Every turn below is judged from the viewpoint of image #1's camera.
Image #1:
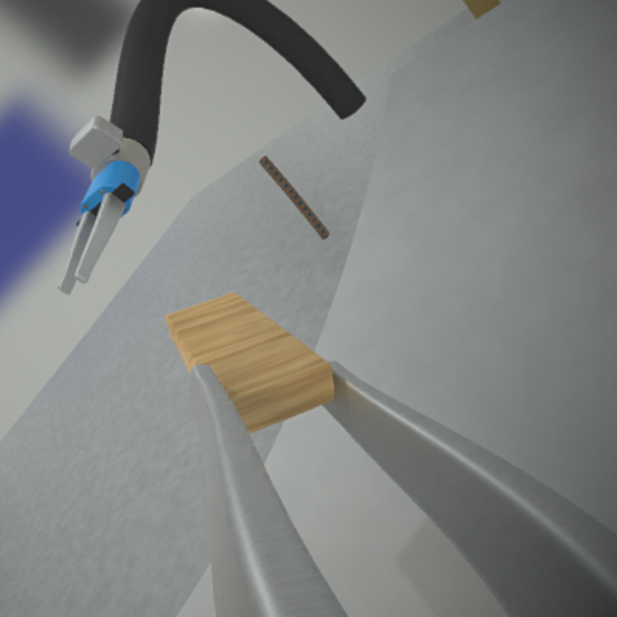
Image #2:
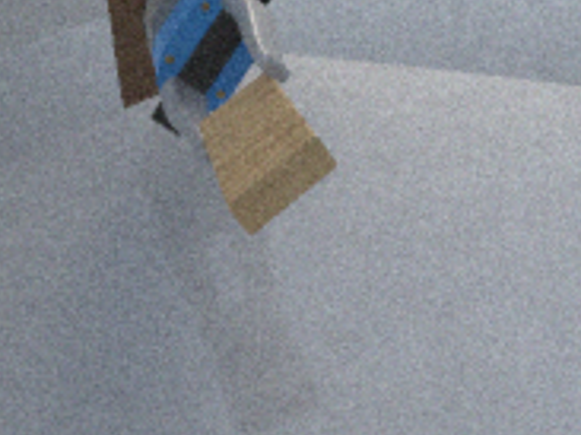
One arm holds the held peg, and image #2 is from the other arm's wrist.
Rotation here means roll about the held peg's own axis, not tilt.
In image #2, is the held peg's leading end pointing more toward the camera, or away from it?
Toward
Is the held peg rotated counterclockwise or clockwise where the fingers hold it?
Counterclockwise
